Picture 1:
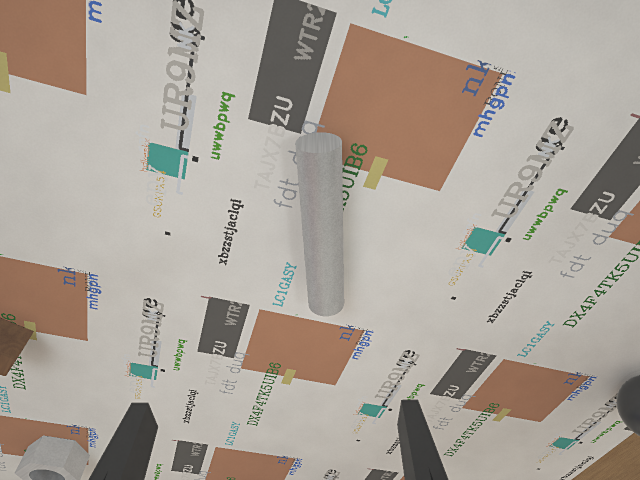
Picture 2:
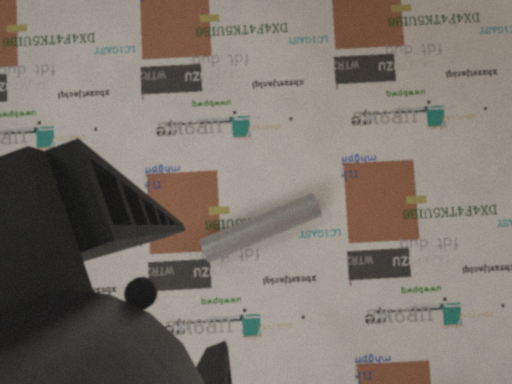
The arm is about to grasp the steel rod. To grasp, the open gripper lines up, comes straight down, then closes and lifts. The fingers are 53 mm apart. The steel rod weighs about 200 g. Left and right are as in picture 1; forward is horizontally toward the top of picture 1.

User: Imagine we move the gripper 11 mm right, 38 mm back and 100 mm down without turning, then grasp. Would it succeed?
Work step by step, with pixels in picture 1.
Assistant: Open fingertips: (261, 257) and (381, 255)
Their height above the table: 26 mm
Way in: clear.
Between the pads: nothing. They close 7 mm short of it.
Answer: No

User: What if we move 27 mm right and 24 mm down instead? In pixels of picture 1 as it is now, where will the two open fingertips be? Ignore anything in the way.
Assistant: (284, 330) and (490, 328)

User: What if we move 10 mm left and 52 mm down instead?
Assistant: (168, 259) and (341, 257)

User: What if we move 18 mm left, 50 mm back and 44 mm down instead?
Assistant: (168, 381) and (316, 379)

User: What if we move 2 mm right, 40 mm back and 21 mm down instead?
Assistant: (208, 425) and (381, 423)
